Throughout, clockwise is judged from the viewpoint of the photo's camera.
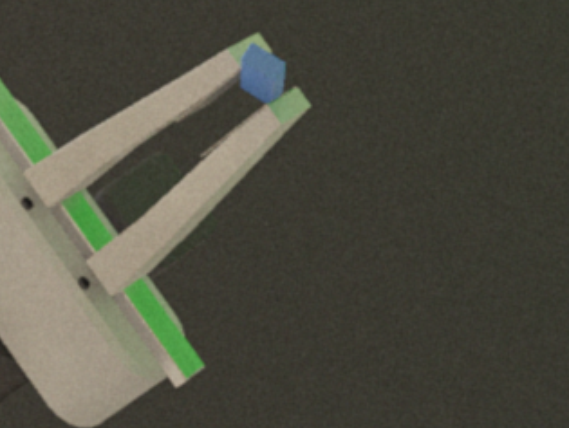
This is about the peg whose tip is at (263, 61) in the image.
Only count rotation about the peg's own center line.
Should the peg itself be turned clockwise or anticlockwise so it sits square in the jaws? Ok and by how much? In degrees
21° clockwise
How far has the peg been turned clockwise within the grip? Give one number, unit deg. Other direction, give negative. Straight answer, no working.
-21
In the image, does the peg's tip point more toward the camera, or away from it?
Toward
